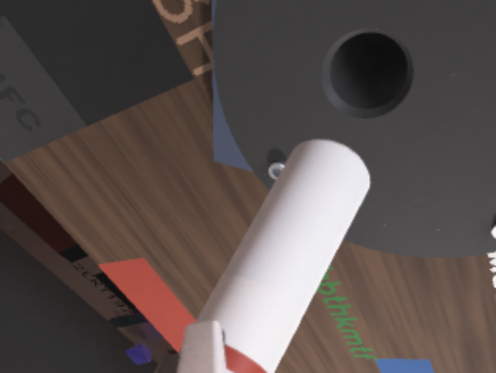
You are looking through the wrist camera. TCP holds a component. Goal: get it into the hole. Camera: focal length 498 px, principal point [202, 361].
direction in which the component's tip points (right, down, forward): [0.47, -0.86, 0.19]
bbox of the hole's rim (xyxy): [327, 35, 406, 112]
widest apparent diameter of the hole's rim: 79 px
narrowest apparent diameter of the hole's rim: 75 px
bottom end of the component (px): [331, 168]
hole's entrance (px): [365, 76]
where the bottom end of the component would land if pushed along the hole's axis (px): [371, 74]
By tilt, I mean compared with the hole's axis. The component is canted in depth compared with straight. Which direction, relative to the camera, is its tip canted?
Toward the camera
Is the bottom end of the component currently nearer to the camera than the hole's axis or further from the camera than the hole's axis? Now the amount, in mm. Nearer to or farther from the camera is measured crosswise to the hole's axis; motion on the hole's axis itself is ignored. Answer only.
nearer, 0.9 mm
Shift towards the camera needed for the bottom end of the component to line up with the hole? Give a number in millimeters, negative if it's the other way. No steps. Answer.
-0.9
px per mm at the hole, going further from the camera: 4.7
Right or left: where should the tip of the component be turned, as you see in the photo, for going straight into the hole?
left
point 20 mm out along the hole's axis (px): [340, 133]
